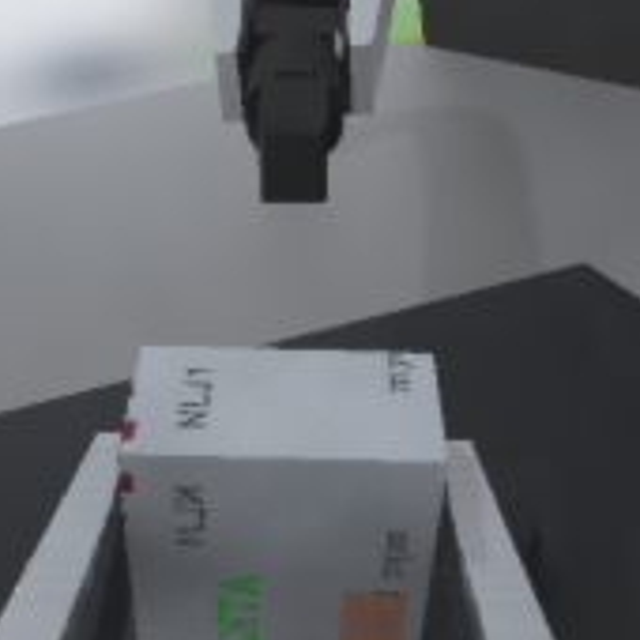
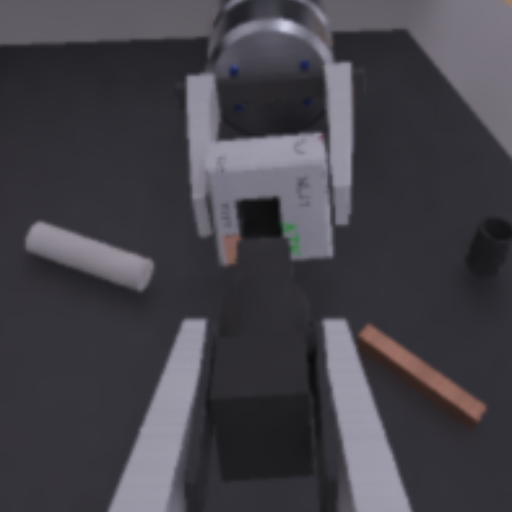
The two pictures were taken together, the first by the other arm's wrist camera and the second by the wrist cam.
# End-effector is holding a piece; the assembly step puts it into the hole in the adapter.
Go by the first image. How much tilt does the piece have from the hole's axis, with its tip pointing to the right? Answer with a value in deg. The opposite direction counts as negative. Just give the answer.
0
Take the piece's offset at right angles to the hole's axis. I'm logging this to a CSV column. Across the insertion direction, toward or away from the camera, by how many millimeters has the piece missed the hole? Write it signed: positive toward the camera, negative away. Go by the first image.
20.7
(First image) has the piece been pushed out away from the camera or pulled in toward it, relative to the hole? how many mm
pulled in toward the camera, 20.7 mm
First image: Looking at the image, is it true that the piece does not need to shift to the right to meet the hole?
No
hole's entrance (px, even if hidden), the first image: [312, 456]
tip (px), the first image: [292, 168]
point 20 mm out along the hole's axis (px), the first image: [313, 369]
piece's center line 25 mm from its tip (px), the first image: [295, 109]
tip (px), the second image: [266, 262]
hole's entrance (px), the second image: [260, 224]
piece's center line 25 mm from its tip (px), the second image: [265, 326]
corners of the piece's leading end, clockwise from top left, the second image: [243, 239], [285, 236], [288, 285], [248, 287]
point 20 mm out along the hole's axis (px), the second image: [258, 257]
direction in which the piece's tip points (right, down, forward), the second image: [-0.04, -0.43, 0.90]
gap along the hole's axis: 53.3 mm
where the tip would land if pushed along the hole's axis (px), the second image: [268, 170]
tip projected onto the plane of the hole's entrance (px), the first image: [282, 354]
